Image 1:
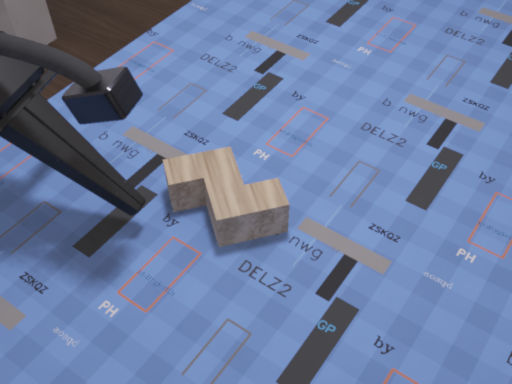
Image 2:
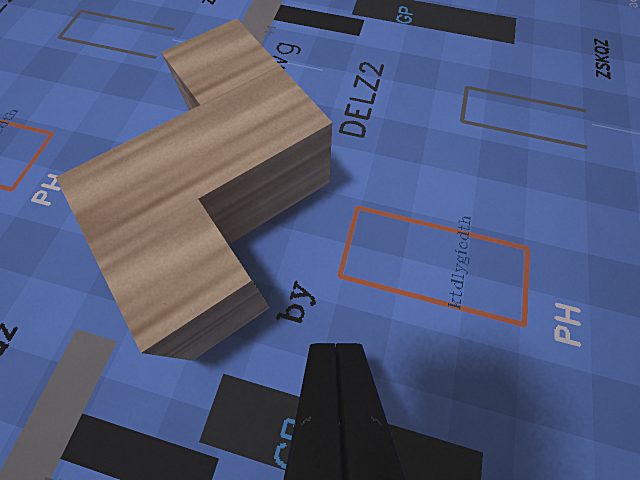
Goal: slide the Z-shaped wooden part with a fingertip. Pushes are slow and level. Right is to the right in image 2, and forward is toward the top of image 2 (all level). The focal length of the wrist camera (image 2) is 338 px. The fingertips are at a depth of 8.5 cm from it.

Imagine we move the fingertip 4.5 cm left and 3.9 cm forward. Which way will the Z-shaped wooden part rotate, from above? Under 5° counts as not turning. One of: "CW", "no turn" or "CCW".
CW

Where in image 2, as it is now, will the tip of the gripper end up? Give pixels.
(181, 219)

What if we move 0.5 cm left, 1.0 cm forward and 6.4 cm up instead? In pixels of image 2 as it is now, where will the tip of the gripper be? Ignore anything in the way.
(307, 199)

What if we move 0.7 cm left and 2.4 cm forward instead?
(310, 267)

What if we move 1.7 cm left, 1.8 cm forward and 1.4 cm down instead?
(279, 300)

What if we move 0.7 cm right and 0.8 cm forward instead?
(360, 327)

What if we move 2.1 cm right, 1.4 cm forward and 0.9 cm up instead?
(421, 296)
